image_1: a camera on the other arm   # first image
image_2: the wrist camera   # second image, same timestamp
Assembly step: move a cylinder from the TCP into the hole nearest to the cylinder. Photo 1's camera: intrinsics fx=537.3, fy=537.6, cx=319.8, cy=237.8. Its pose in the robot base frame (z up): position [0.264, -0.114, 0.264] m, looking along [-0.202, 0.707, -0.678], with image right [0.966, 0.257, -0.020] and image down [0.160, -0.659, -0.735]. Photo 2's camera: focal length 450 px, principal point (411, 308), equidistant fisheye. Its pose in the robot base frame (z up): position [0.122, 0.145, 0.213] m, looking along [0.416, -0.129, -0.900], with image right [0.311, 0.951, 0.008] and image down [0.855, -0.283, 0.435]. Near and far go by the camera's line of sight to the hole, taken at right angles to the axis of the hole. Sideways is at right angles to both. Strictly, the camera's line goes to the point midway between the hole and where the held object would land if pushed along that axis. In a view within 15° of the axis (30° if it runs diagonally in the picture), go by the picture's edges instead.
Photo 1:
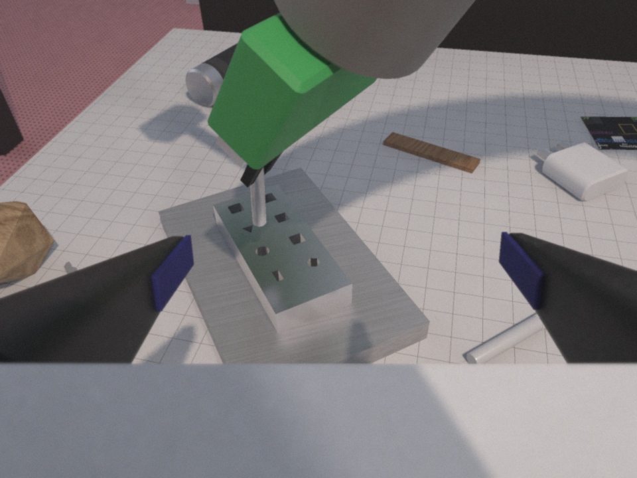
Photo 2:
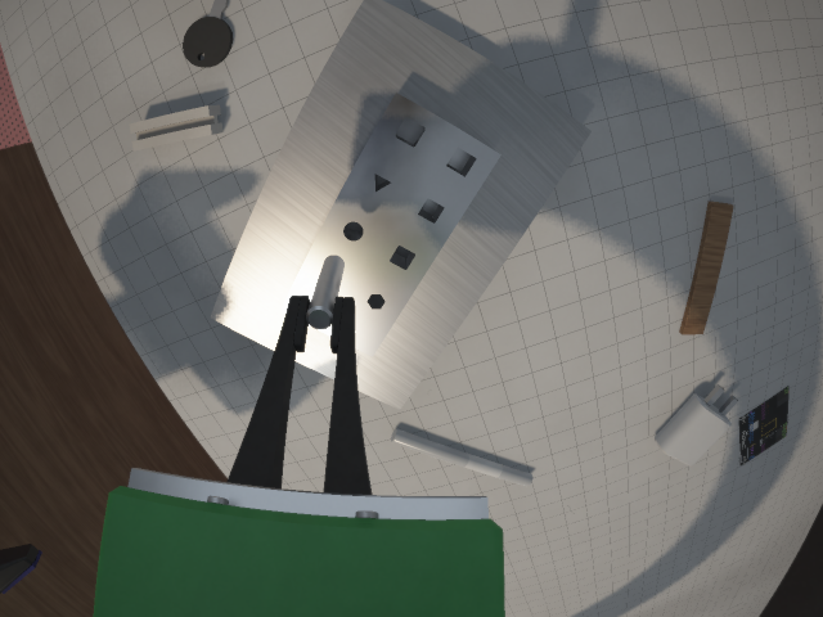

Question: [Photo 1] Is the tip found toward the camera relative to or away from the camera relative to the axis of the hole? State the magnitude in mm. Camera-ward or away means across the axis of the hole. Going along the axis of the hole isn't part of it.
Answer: Toward, 5.8 mm
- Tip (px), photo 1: (259, 223)
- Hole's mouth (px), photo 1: (262, 251)
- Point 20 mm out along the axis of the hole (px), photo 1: (259, 226)
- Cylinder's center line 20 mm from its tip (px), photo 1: (257, 195)
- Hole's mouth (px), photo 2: (353, 231)
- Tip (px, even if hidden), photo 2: (334, 264)
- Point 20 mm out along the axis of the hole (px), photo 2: (347, 246)
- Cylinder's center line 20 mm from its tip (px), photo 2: (327, 287)
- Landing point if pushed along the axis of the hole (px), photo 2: (344, 241)
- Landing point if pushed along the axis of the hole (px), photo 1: (263, 257)

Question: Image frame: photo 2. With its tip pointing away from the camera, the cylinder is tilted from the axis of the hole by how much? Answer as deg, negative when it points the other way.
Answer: -1
